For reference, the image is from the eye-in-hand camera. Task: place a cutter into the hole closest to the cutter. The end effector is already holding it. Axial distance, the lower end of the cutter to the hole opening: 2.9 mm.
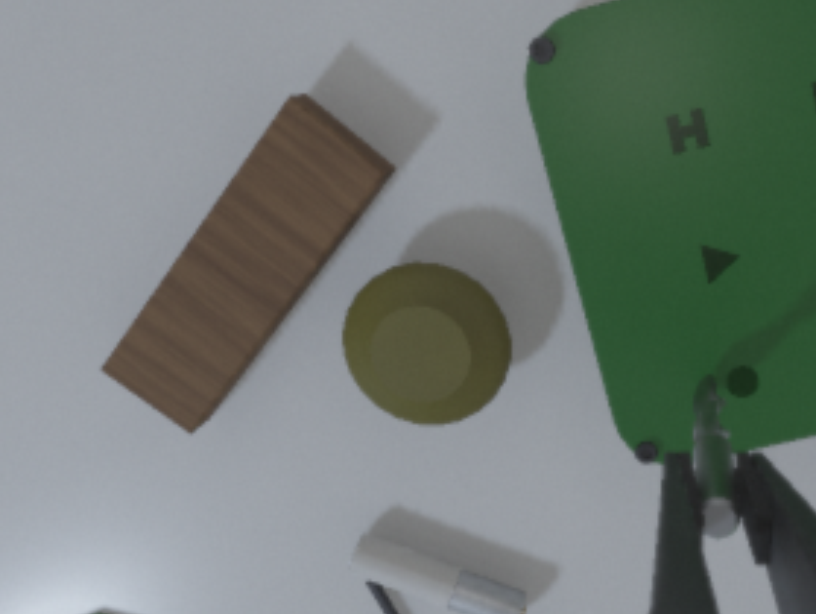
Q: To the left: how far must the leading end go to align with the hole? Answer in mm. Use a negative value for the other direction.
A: -7.5
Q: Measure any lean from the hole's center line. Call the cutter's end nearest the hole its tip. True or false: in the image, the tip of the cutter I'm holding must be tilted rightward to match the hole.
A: False
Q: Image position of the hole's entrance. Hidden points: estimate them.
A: (742, 381)
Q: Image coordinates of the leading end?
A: (708, 389)
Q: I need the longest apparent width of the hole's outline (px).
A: 34 px
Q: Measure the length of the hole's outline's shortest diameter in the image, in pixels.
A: 31 px
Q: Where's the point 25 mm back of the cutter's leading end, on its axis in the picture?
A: (711, 430)
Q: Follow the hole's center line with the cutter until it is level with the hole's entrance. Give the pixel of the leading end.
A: (707, 384)
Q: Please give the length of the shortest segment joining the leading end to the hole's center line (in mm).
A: 7.7 mm
